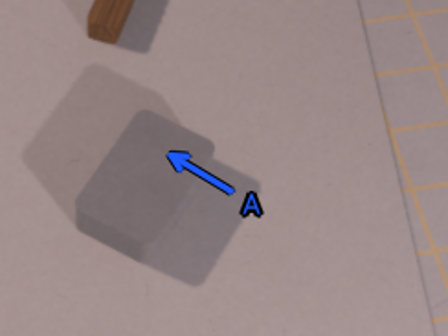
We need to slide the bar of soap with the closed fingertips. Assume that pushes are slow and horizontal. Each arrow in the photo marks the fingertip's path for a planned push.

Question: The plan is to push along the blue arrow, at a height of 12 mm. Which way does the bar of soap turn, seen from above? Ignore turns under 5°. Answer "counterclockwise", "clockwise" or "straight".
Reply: counterclockwise

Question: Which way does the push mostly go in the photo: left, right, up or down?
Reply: left

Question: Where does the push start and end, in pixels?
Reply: From (230, 191) to (171, 155)
